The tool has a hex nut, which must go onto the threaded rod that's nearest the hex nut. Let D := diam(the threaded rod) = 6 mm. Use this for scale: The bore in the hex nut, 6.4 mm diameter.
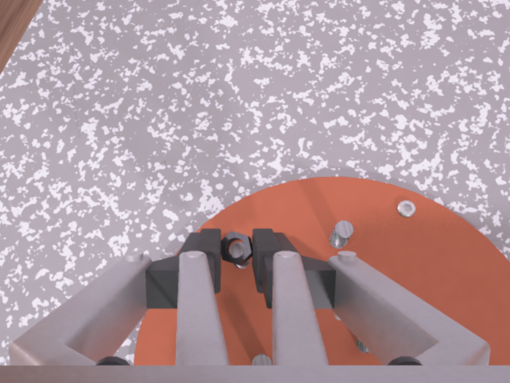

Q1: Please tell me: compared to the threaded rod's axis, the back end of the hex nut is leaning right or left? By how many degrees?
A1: Left, 9°
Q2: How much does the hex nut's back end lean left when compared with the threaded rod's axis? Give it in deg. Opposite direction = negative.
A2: +9
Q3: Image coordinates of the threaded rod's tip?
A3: (238, 250)
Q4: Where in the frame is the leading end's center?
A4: (238, 249)
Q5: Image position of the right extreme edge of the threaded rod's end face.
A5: (247, 250)
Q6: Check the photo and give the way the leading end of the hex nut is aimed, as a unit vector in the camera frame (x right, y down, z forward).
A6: [0.25, 0.14, 0.96]
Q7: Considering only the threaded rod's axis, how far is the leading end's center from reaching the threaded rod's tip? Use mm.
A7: Unclear from nearly end-on: about 0 to 4 mm. A look from the side would help.
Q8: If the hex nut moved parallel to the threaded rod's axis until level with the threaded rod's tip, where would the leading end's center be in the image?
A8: (238, 250)
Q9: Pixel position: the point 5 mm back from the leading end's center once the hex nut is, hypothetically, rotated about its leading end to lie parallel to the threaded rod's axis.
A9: (237, 245)
